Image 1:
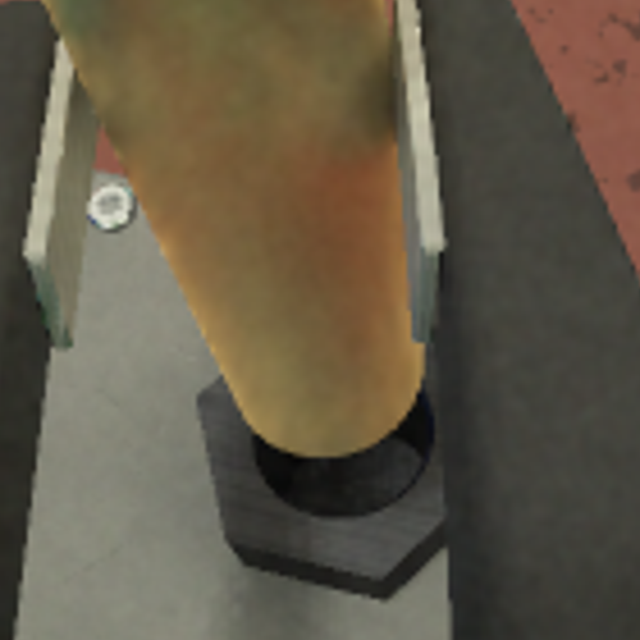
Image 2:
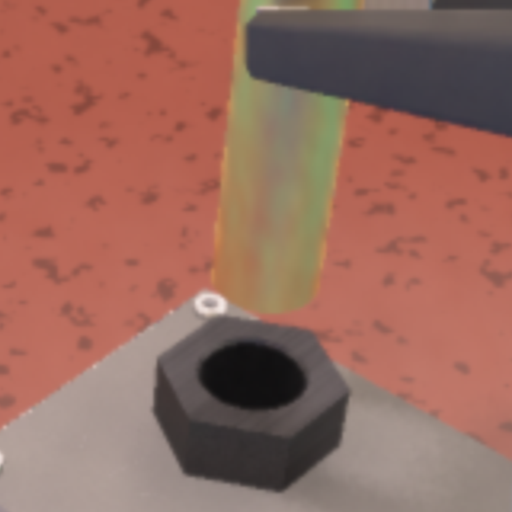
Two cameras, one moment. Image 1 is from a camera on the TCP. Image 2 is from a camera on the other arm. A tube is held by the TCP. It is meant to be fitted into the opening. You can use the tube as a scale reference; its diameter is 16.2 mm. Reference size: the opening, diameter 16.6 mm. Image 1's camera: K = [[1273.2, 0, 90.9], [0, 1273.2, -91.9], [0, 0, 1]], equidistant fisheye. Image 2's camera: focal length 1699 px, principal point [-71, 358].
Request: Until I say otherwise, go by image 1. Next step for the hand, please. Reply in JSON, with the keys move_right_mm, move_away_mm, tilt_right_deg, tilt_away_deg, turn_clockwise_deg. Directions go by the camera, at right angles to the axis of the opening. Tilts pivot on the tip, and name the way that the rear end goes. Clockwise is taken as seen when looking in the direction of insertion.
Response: {"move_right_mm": -0.1, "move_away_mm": 0.1, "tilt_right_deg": 0, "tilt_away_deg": 0, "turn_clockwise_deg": 0}
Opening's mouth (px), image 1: [343, 432]
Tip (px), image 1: [326, 366]
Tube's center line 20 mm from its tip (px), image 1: [299, 268]
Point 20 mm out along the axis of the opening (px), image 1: [323, 361]
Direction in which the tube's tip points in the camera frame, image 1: [0.25, 0.65, 0.72]
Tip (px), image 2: [265, 279]
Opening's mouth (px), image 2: [252, 373]
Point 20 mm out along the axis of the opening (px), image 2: [265, 273]
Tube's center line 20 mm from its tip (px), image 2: [279, 170]
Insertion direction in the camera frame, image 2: [0.03, 0.76, 0.65]
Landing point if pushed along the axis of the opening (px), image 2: [253, 372]
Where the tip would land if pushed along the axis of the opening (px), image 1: [344, 433]
